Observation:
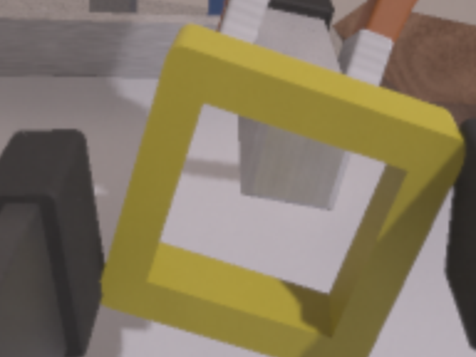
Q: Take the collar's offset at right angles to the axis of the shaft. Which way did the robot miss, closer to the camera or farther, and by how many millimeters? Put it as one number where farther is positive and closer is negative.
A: -3.4 mm
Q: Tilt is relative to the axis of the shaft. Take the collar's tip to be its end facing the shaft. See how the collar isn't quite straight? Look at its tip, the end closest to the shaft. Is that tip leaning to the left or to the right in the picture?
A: Right
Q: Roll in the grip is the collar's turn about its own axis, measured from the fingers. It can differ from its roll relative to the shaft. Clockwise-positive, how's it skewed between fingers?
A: +20°
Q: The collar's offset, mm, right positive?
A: -4.3 mm
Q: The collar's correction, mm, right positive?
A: 4.3 mm
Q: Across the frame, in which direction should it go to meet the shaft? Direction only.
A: right
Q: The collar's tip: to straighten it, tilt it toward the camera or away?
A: Toward, by 6°.
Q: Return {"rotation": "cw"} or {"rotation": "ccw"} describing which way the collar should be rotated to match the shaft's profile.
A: {"rotation": "ccw"}
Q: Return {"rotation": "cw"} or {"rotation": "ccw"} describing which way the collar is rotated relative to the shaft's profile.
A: {"rotation": "cw"}
